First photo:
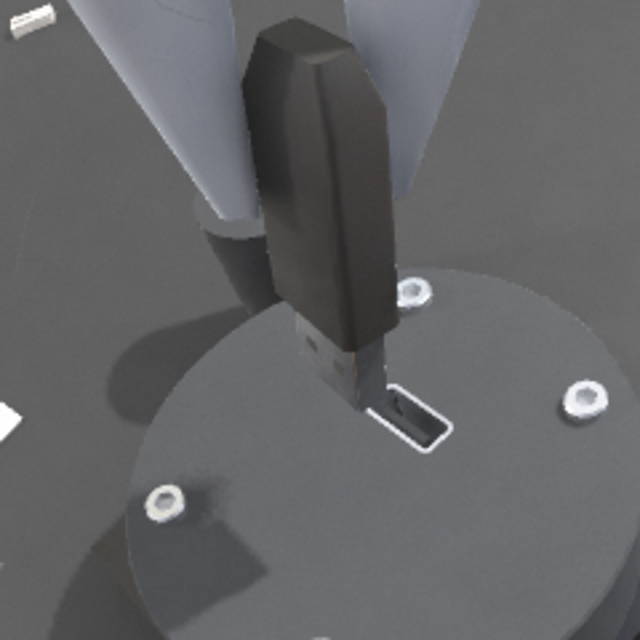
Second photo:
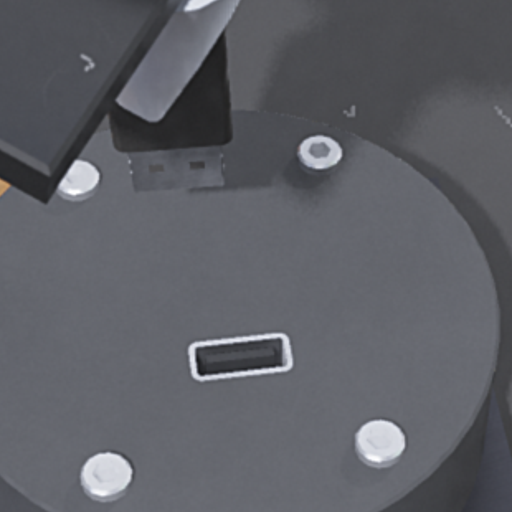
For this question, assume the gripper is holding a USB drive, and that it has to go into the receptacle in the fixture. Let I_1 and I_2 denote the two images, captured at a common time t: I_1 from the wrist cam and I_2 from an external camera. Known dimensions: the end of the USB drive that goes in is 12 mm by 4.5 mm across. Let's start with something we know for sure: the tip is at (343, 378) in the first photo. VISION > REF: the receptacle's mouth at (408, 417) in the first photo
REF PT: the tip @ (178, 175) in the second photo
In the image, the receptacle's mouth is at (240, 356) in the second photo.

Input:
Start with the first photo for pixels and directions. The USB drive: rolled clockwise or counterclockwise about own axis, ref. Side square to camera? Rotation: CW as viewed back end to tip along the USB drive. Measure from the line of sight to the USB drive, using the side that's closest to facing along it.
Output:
Counterclockwise
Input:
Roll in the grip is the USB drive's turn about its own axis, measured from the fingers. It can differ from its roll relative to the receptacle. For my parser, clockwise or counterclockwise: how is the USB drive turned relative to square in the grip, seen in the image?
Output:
counterclockwise
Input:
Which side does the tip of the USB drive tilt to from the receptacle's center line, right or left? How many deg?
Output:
10° left
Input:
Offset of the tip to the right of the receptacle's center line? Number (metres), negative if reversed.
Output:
-0.0066
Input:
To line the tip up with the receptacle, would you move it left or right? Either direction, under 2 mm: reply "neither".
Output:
Right
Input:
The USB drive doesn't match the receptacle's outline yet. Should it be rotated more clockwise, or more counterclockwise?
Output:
It should be rotated more counterclockwise.
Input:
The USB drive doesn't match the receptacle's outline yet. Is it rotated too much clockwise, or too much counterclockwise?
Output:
It's rotated too much clockwise.
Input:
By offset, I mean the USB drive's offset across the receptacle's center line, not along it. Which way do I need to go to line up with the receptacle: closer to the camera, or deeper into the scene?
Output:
Deeper into the scene.
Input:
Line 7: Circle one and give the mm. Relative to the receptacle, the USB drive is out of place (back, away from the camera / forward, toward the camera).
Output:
Forward, toward the camera, 10.8 mm
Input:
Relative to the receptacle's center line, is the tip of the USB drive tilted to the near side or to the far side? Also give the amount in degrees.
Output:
2° to the near side
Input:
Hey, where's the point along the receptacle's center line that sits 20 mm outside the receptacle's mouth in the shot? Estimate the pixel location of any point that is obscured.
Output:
(382, 335)
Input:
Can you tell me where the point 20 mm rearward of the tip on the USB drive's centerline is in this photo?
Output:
(329, 254)
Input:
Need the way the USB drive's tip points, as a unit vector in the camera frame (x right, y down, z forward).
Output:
[0.11, 0.81, 0.58]
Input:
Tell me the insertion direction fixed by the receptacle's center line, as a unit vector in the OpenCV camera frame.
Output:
[0.27, 0.74, 0.62]
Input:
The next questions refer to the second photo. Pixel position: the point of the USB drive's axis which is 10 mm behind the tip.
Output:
(173, 133)
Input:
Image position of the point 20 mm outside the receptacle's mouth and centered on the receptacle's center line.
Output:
(238, 266)
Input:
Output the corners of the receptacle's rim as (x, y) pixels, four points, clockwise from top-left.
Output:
(193, 347), (283, 336), (288, 366), (197, 377)
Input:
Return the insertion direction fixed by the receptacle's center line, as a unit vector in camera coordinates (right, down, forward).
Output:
[-0.02, 0.63, 0.77]
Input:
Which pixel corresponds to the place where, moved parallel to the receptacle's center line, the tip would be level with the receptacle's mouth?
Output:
(186, 301)
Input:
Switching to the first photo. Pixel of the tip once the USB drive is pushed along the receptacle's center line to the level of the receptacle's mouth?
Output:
(386, 488)
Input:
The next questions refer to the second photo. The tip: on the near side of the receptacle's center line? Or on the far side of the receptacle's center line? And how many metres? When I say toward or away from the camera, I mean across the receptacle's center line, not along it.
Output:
0.0103 m to the far side
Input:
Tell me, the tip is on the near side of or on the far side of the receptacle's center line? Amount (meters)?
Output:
0.0103 m to the far side
